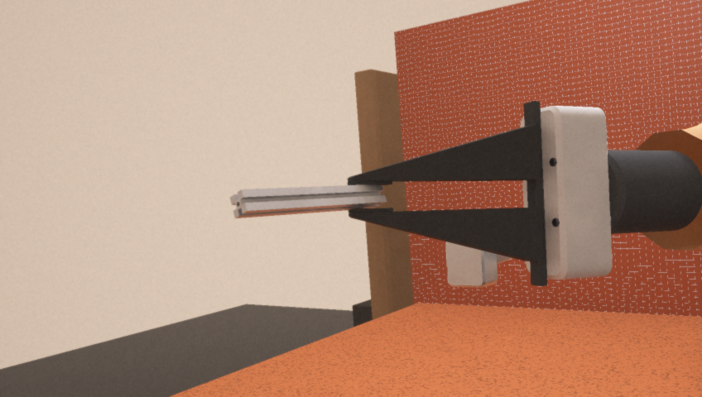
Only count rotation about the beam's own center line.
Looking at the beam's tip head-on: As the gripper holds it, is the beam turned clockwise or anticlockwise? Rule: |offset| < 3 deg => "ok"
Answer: Anticlockwise
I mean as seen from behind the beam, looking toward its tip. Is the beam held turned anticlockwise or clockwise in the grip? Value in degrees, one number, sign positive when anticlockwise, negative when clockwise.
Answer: -18
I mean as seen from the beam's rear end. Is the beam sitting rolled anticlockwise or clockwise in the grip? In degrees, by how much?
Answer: 18 deg clockwise
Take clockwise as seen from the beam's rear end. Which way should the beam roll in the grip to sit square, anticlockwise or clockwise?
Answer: Anticlockwise
